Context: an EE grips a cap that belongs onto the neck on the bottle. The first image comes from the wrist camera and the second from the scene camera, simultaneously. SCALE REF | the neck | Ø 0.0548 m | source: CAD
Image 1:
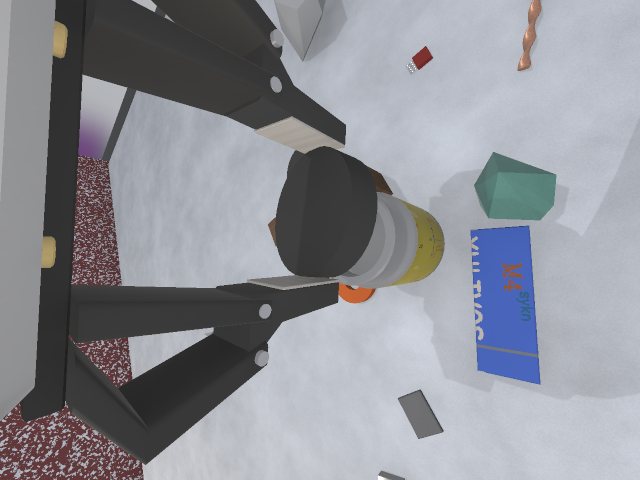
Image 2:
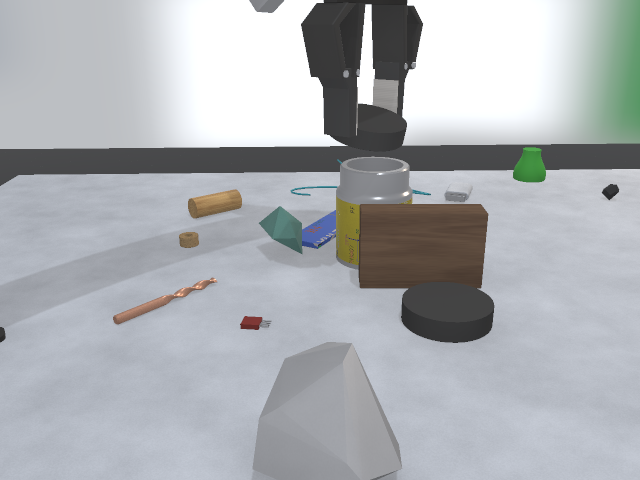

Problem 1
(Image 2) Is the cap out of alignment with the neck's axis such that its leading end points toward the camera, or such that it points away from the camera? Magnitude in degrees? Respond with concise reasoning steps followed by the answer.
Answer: If it were straight, the cap would be seen about 79° from end-on
It's seen about 69° from end-on
Its back end leans 79 - 69 = 10° toward the camera, so its leading end points away from the camera
Final answer: away, 10°
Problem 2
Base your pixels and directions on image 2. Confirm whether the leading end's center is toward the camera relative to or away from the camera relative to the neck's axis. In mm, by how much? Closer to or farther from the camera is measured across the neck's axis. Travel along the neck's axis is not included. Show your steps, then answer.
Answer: Image 2: leading end at (364, 135), neck at (374, 164)
Image 1: leading end at (330, 216), neck at (349, 237)
Let g be the gap along the axis, d the offset away from image 2's camera, and s the offset to the right in image 2
s ≈ -8.2 mm
In image 2 it looks 22.2 mm out along the axis: 0.97 g + 0.24 d = 22.2
In image 1 it looks -8.9 mm across the axis (down is positive): 0.83 d + 0.56 s = -8.9
Solving: g = 24.2 mm, d = -5.2 mm
Final answer: toward, 5.2 mm
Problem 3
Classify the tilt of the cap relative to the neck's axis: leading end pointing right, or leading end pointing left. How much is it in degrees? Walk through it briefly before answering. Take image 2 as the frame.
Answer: Leading end at (364, 135)
10 mm back along its center line: (367, 123)
If it were straight, that would be at (365, 122)
The difference has a component of 2.2 px right
At about 1.31 px/mm, that's 2.2 / 1.31 = 1.7 mm
Its back end leans asin(1.7 / 10) = 10° that way, so its leading end points left
Final answer: left, 10°
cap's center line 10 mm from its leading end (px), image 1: (314, 213)
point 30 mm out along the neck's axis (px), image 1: (314, 233)
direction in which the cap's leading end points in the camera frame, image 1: [0.79, 0.13, 0.60]
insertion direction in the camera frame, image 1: [0.64, 0.06, 0.77]
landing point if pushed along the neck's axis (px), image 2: (364, 165)
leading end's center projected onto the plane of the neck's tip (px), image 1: (356, 222)
